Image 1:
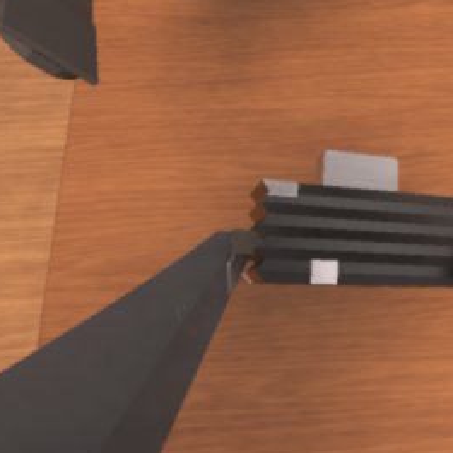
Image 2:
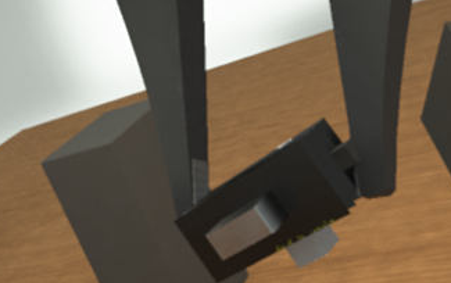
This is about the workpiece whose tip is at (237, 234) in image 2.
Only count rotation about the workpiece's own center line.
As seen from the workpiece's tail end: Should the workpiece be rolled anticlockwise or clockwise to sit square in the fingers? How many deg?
anticlockwise, 19°

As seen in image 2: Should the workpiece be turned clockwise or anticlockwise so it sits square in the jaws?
clockwise
